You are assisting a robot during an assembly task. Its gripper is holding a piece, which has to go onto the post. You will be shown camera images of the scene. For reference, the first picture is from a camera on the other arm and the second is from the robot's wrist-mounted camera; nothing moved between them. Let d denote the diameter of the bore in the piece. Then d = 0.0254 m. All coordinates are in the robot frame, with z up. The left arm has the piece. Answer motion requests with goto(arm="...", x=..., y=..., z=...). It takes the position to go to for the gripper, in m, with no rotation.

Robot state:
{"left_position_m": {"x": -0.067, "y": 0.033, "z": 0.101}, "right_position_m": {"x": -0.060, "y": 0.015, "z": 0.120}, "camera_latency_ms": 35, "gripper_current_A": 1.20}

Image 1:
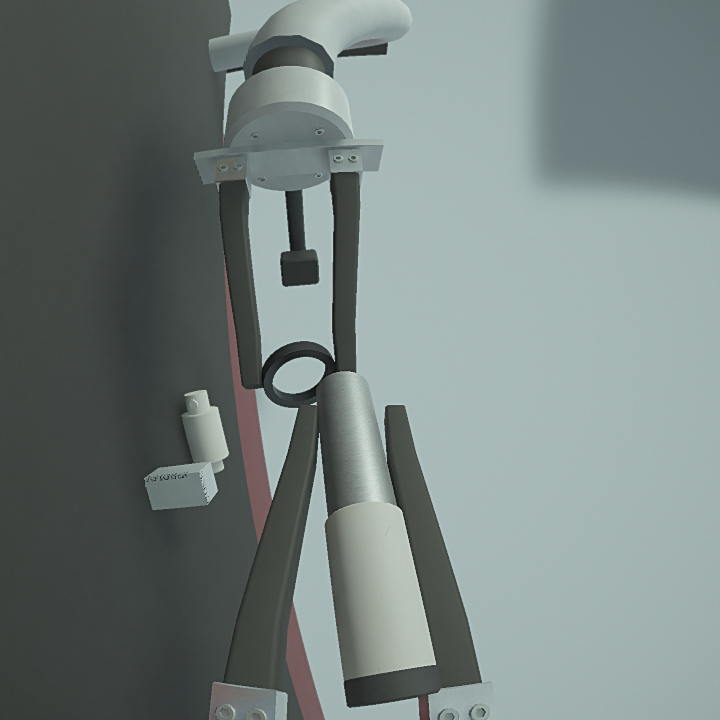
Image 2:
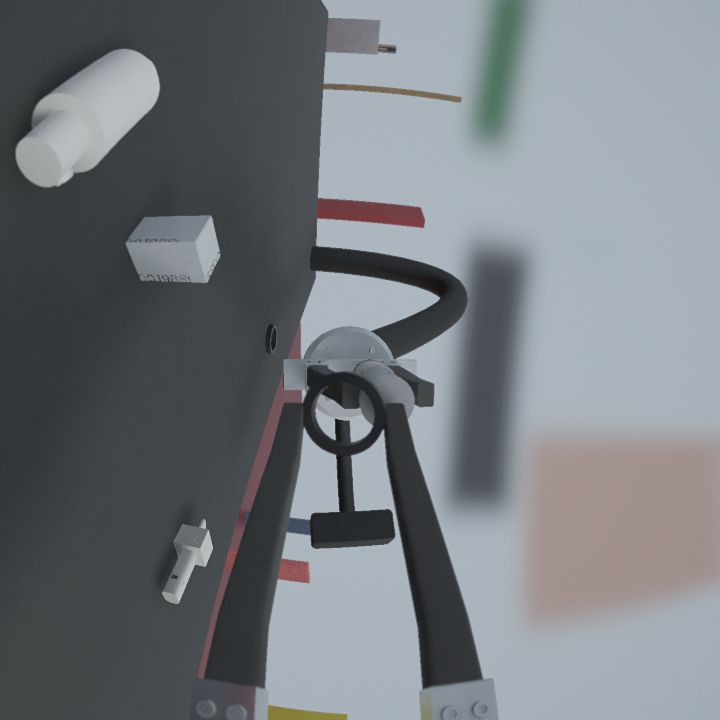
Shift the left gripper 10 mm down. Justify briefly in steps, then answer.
Now at {"x": -0.067, "y": 0.033, "z": 0.101}
Move by {"x": 0.000, "y": 0.000, "z": -0.010}
x: -0.067 + 0.000 = -0.067
y: 0.033 + 0.000 = 0.033
z: 0.101 - 0.010 = 0.091
Final answer: goto(arm="left", x=-0.067, y=0.033, z=0.091)
